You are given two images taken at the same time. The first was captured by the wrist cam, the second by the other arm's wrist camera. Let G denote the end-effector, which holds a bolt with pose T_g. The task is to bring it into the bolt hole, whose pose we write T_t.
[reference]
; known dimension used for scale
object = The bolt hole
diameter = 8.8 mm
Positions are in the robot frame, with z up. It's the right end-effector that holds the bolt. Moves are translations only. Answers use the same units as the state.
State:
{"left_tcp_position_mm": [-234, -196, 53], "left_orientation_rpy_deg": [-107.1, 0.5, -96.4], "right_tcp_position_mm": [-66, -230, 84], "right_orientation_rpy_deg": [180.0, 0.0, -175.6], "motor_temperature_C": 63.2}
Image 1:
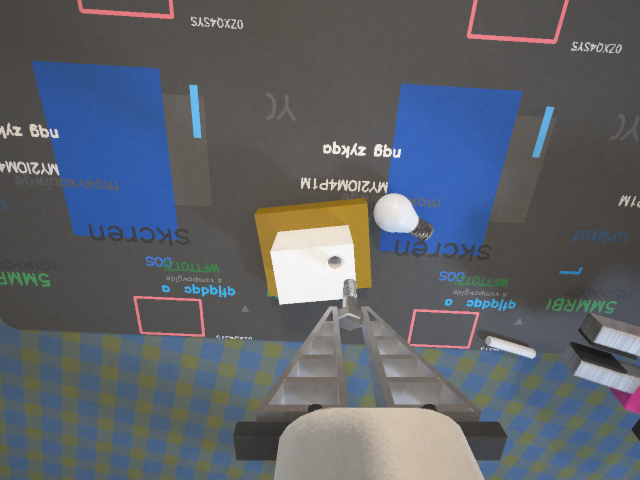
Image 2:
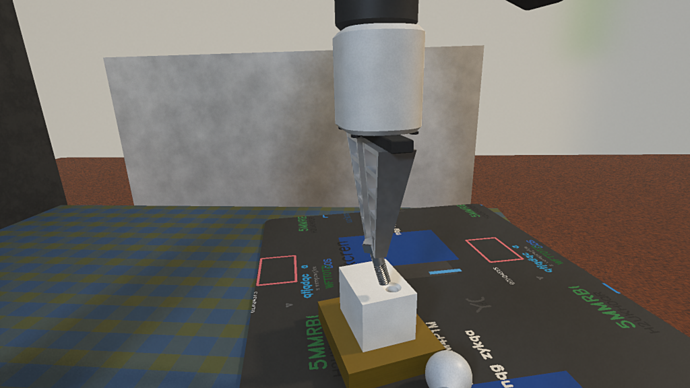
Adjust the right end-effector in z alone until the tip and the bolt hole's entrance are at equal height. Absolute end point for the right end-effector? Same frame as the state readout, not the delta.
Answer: [-66, -230, 74]
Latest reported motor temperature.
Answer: 63.2 C
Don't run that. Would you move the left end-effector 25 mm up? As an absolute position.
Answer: [-234, -196, 78]
